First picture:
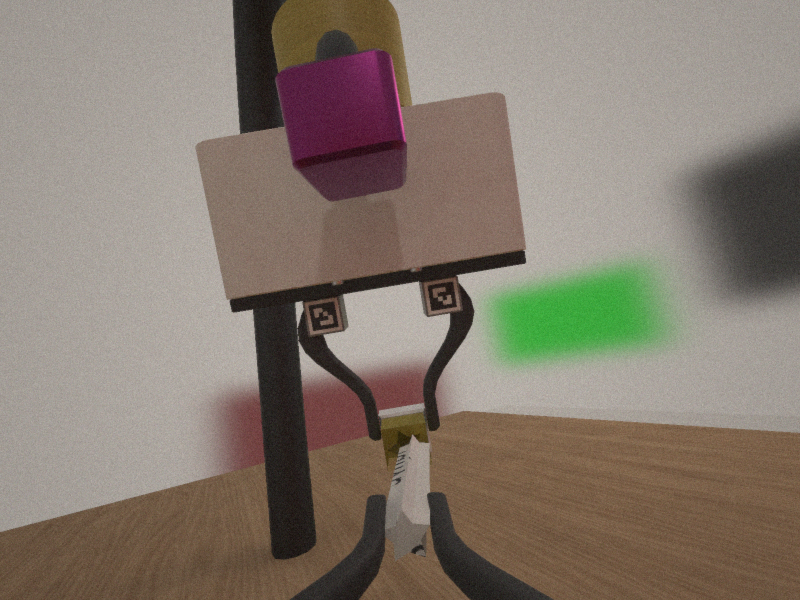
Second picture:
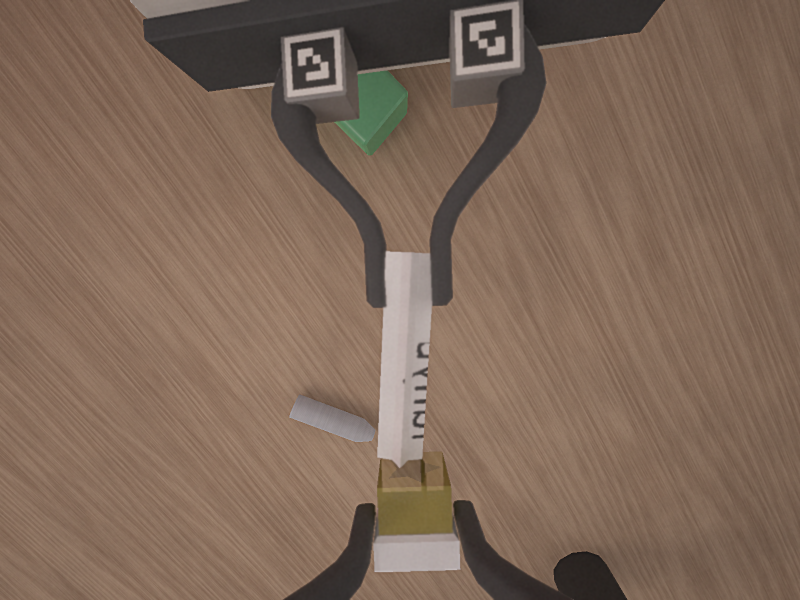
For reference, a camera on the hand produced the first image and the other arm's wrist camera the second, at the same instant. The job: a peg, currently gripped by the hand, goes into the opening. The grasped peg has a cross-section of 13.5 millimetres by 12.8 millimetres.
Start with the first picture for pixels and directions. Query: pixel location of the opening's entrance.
(406, 447)
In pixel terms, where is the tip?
(415, 450)
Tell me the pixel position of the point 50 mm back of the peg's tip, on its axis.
(408, 513)
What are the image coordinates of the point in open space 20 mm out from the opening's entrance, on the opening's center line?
(408, 469)
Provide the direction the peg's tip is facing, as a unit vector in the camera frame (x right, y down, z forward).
[0.10, 0.06, 0.99]
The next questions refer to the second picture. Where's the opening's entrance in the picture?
(412, 468)
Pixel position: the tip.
(399, 453)
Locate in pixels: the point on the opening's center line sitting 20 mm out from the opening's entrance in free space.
(410, 403)
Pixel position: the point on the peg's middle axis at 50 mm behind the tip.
(408, 291)
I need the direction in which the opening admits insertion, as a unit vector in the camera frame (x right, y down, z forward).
[0.04, 1.00, 0.05]
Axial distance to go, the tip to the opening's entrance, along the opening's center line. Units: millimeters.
5 mm
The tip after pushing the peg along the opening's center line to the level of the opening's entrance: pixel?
(400, 468)
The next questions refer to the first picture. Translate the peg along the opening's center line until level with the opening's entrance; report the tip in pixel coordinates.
(414, 445)
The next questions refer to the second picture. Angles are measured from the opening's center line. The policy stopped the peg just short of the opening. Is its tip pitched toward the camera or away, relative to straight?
Its tip is pitched away from the camera.
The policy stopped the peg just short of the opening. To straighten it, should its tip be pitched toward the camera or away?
Its tip should be pitched toward the camera.
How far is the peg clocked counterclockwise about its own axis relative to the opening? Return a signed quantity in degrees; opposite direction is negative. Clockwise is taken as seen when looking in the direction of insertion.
-16.4
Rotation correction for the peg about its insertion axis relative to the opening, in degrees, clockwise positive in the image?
-16.4
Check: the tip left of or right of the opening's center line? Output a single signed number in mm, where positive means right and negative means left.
-4
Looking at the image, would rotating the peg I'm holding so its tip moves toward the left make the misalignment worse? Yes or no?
Yes
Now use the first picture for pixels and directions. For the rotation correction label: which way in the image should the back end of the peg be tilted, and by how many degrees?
Right, 5.4°
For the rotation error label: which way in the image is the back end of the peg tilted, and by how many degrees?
Left, 5.4°
